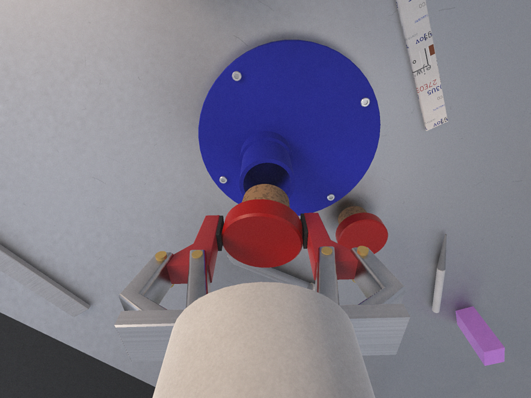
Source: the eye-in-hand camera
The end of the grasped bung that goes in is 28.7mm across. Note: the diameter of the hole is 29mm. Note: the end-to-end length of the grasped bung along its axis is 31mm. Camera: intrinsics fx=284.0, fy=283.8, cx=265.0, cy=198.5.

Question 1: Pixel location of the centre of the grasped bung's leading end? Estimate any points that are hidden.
(266, 202)
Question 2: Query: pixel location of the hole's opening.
(267, 184)
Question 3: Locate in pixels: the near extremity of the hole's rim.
(266, 162)
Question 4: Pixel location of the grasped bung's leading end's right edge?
(289, 202)
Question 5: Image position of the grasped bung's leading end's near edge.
(264, 184)
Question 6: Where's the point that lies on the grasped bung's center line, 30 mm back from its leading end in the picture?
(261, 242)
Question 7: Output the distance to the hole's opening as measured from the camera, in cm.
17.2 cm
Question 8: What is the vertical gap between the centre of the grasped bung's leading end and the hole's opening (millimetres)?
14 mm
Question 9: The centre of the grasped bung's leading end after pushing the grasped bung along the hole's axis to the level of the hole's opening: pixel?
(265, 190)
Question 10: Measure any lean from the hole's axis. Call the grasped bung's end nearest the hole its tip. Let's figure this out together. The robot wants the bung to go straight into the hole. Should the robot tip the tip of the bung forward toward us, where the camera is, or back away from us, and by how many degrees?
Back away from us, 9 degrees.
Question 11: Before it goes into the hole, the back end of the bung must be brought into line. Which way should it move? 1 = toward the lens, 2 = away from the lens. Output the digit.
1
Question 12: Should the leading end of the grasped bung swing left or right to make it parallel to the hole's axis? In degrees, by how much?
left, 5°
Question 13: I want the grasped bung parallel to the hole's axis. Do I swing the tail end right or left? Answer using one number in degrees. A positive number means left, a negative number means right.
-5
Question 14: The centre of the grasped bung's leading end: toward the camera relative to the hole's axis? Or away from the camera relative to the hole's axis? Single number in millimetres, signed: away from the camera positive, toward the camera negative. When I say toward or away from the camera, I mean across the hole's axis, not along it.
4
